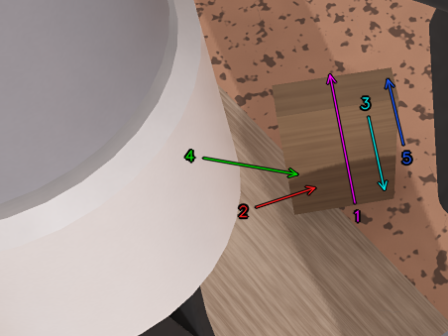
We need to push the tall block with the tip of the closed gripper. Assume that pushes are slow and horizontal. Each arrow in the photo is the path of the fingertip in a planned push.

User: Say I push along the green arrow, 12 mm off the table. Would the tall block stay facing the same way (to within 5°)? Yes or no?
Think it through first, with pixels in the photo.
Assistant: The push goes from (203, 158) to (296, 174).
In the photo, it goes mostly right.
The center of mass is at (338, 147). Projected to the push's height, it's at (341, 181).
The push's line passes through the center of mass.
Pushing right, through the center of mass, slides it with almost no turn.
Answer: Yes
